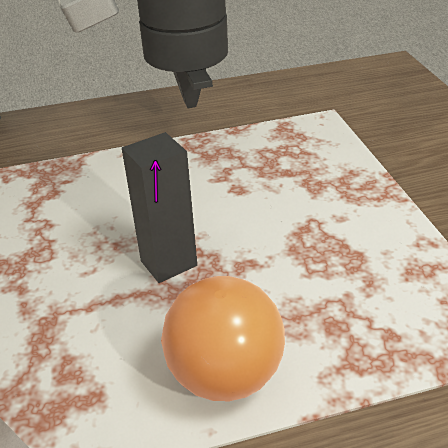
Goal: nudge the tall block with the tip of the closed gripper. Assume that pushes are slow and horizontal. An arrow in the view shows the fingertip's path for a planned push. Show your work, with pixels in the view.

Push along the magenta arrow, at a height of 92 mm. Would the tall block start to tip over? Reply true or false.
Center of mass: [162, 210]
Path: [156, 201] to [155, 161]
The push is 92 mm up, and the edge of the base is 17 mm past the center of mass.
Tipping takes table friction over about 0.2, and most tables have more.
Answer: true
